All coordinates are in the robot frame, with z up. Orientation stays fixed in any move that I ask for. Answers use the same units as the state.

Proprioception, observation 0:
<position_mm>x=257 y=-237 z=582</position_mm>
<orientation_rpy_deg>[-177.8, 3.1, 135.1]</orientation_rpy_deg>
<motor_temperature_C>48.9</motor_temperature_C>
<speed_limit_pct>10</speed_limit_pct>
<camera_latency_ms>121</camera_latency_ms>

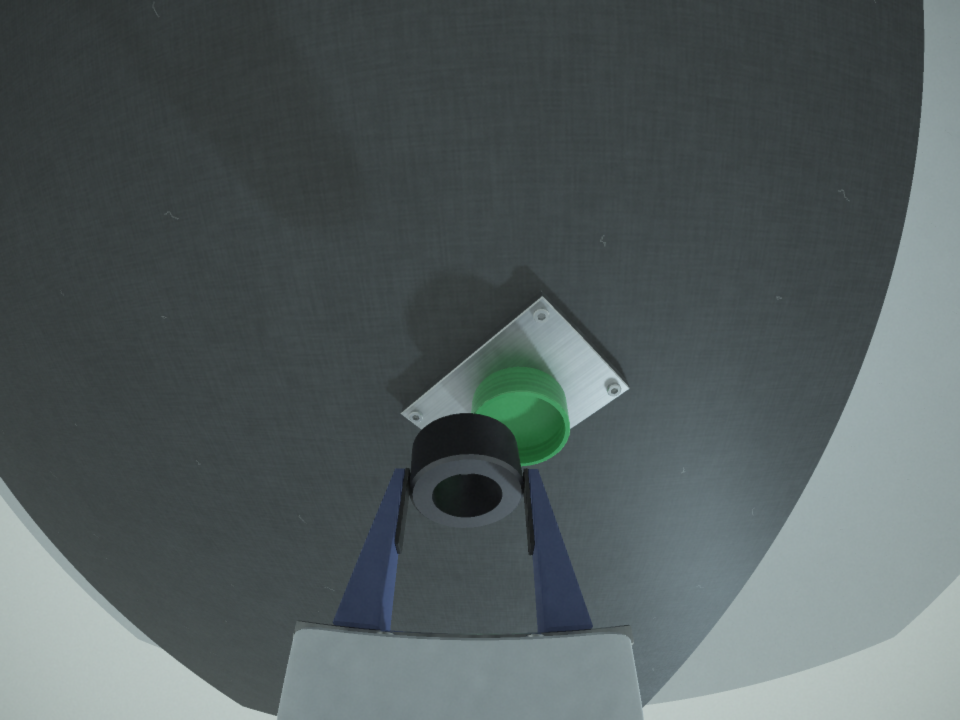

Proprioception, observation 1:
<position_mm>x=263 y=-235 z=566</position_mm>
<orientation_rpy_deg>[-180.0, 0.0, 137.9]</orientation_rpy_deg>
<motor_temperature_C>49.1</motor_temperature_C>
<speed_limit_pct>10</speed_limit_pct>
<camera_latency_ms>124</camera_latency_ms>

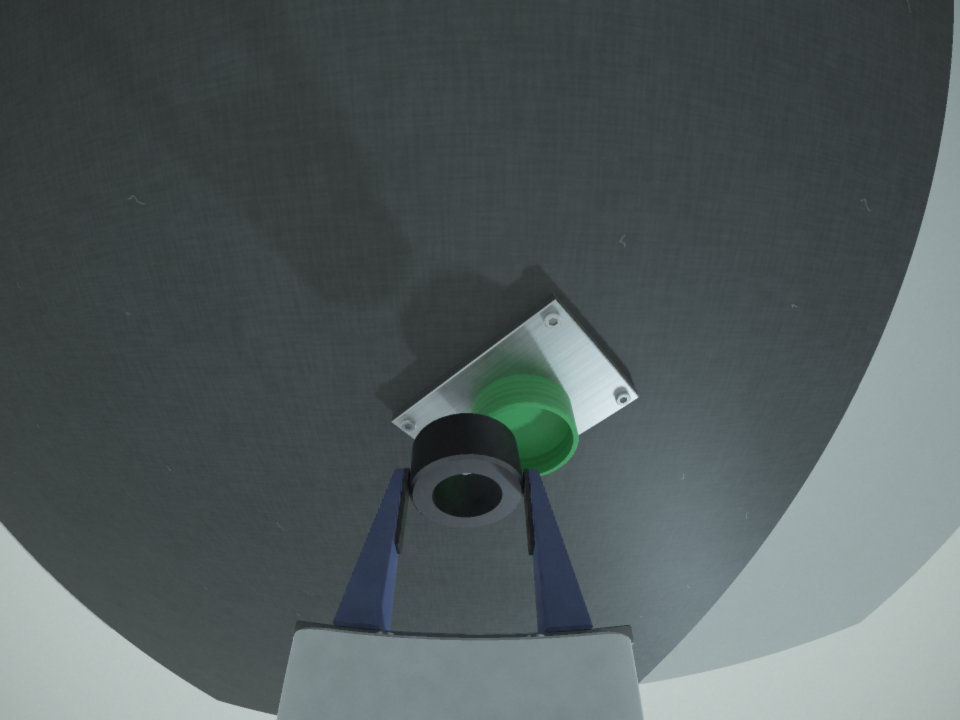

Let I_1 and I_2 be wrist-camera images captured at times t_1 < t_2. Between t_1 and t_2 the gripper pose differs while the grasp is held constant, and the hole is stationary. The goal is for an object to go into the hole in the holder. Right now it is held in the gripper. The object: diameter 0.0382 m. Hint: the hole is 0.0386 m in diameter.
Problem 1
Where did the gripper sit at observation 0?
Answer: x=257 y=-237 z=582

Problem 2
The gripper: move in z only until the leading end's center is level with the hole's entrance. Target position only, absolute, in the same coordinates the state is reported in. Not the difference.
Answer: x=263 y=-235 z=555

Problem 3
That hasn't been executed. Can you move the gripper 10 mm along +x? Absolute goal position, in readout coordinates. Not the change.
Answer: x=273 y=-235 z=566
